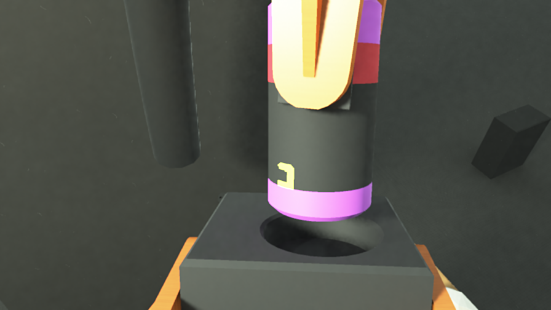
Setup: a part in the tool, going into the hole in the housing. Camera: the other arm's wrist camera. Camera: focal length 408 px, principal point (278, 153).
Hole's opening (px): (320, 229)
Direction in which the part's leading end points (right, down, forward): [0.00, 0.98, 0.21]
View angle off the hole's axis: 67°
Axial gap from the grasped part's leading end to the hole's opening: 7 mm
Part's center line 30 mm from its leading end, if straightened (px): (321, 114)
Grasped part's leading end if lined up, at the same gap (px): (321, 207)
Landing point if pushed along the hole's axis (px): (318, 225)

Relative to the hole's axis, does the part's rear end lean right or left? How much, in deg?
0°

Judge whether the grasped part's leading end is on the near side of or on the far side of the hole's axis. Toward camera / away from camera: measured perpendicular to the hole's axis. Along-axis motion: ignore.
Far side

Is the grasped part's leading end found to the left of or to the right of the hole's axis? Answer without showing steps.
Left

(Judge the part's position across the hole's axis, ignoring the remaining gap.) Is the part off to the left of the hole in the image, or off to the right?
It's off to the left.
